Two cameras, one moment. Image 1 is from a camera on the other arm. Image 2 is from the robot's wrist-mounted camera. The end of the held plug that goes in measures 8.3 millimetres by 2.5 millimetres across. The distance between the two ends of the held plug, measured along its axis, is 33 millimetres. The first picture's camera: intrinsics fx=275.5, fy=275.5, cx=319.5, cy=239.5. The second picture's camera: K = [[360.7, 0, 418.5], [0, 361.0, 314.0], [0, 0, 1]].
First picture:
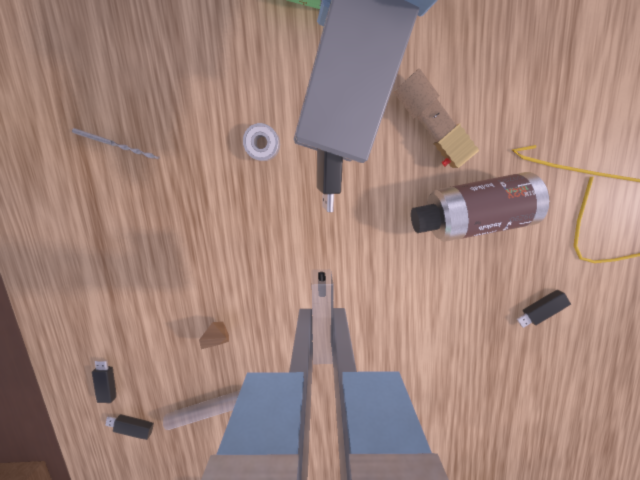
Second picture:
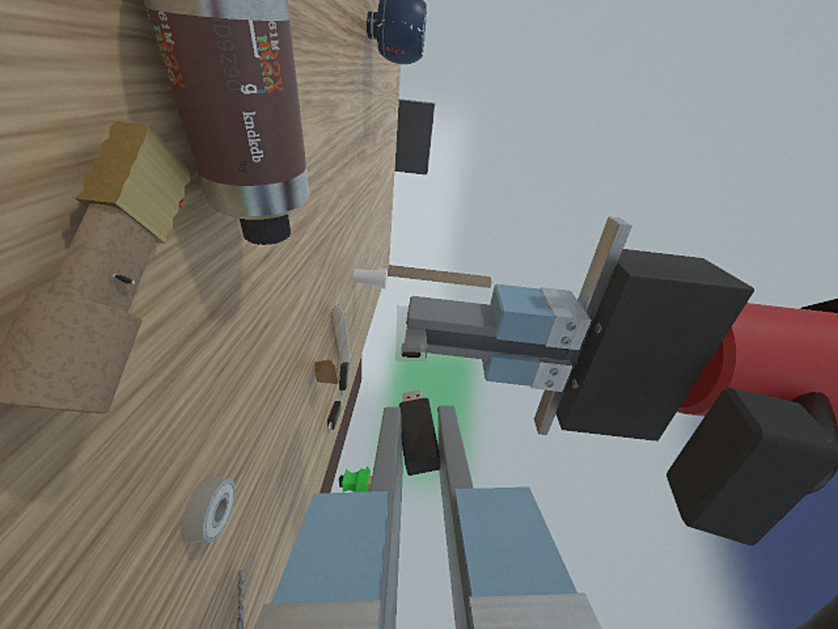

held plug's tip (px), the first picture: (327, 209)
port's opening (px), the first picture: (321, 276)
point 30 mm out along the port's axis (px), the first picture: (321, 203)
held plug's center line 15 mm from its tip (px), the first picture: (329, 168)
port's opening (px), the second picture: (411, 354)
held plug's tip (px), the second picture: (412, 393)
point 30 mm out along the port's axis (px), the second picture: (413, 402)
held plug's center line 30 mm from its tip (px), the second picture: (422, 457)
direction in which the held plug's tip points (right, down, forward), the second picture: [-0.11, -0.49, 0.87]
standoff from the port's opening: 27.6 mm
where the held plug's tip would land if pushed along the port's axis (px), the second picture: (411, 350)
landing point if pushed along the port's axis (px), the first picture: (327, 276)
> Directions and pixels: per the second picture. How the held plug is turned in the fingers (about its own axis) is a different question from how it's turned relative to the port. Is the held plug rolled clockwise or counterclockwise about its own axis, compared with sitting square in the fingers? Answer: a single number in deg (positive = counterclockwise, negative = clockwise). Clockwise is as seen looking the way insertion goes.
7.6
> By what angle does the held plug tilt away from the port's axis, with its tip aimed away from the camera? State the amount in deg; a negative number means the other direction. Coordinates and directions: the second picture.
1.2
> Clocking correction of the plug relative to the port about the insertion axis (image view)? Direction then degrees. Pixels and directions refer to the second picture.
CW 12.5 deg
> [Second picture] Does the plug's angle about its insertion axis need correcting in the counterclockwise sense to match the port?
No.
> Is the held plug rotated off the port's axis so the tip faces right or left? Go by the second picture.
left
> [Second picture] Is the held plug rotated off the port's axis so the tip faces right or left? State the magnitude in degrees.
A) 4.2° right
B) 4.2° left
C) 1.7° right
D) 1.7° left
B
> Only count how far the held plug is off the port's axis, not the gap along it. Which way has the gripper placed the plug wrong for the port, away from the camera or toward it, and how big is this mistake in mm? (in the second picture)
Toward the camera, 2.4 mm.
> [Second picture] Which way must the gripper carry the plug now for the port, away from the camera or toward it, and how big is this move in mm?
Away from the camera, 2.4 mm.
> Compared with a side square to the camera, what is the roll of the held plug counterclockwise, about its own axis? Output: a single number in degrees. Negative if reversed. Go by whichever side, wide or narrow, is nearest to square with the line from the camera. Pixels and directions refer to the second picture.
3.0
